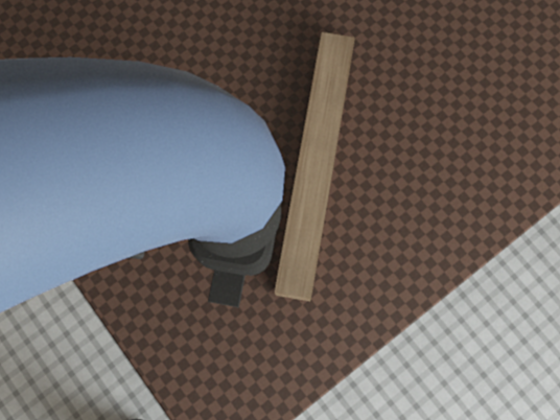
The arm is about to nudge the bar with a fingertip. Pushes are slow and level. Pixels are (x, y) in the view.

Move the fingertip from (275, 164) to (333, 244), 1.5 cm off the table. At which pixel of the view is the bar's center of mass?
(316, 163)

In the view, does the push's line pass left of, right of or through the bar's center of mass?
Left of it

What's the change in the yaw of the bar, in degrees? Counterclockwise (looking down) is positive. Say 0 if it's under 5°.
20
